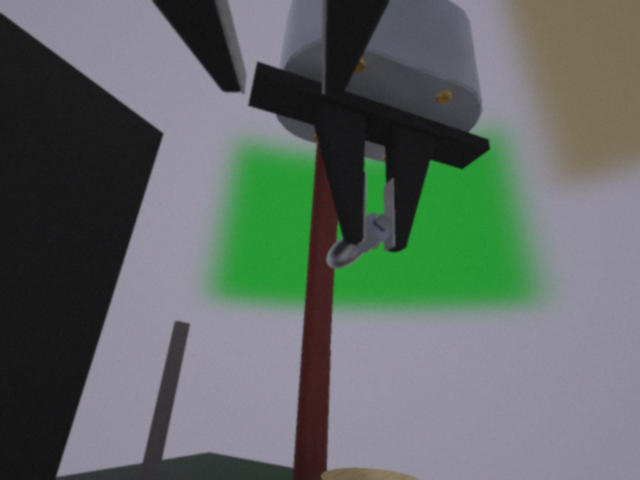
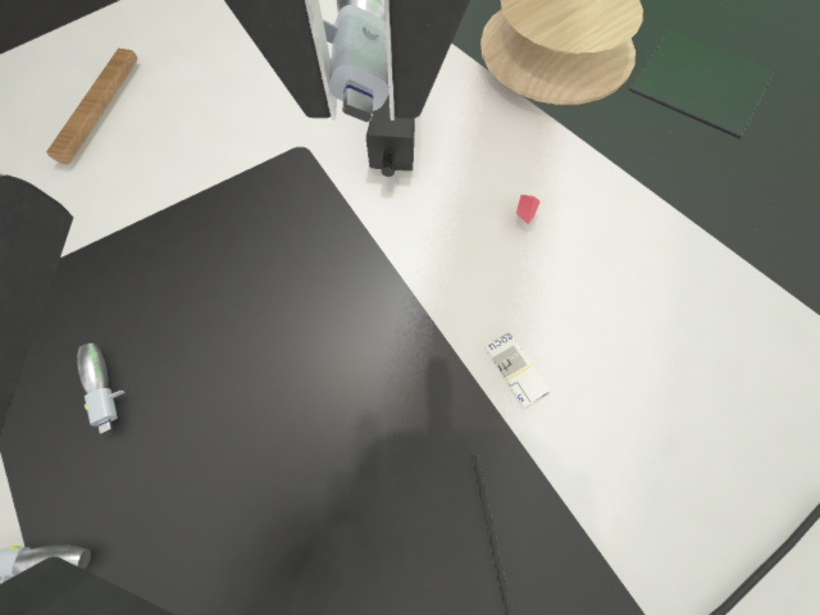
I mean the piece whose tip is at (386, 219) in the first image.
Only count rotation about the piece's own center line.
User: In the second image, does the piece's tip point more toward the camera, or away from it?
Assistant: toward
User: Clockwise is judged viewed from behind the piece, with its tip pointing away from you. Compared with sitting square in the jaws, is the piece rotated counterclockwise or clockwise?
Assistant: counterclockwise
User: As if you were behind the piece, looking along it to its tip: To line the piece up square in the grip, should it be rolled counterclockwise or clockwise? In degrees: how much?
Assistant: clockwise, 29°
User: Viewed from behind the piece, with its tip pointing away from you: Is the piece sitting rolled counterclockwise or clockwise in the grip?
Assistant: counterclockwise
